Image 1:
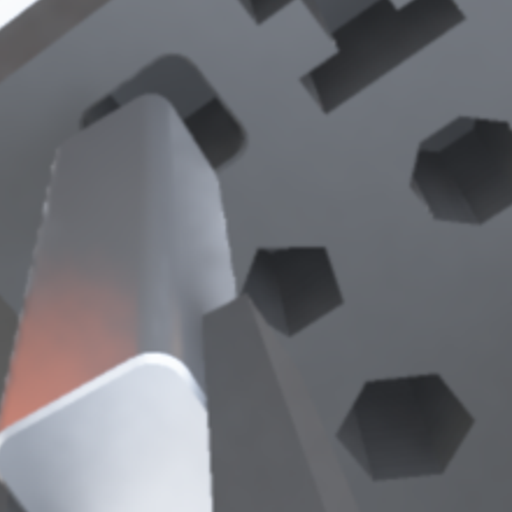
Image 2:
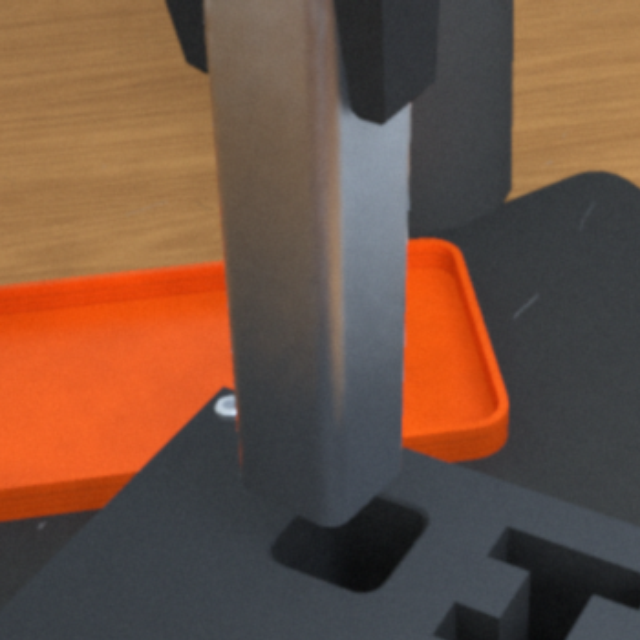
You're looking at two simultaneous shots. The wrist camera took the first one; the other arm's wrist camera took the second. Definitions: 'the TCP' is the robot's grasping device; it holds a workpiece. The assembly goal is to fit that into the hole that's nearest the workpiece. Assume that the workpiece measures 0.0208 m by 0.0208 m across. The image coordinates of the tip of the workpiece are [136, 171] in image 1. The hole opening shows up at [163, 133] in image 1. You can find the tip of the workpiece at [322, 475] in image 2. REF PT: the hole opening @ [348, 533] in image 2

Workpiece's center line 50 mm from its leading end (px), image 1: [133, 310]
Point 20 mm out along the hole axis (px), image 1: [165, 183]
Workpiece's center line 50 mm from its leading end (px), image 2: [314, 204]
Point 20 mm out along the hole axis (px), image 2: [339, 445]
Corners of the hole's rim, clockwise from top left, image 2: [327, 476], [434, 513], [372, 596], [260, 554]
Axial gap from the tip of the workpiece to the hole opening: 10.6 mm
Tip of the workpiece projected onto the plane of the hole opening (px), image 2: [327, 521]
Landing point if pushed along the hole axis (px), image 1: [137, 145]
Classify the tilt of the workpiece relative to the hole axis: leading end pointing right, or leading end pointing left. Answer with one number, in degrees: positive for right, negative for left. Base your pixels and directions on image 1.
0
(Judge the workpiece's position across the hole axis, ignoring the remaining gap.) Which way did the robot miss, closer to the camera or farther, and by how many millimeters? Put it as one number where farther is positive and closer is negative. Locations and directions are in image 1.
+2.0 mm
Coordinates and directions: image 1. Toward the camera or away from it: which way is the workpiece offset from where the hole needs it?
Away
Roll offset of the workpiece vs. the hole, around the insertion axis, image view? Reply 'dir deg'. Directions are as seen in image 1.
cw 6
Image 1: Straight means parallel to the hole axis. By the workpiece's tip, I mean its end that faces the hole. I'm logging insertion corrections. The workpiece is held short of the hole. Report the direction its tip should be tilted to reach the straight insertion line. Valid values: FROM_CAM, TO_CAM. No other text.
TO_CAM
